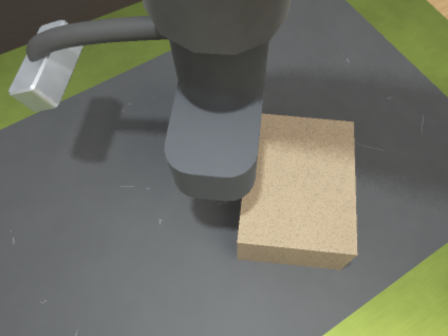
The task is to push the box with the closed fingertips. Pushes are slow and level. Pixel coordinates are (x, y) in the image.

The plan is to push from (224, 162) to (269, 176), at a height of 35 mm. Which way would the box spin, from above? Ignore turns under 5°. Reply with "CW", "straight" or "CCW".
straight
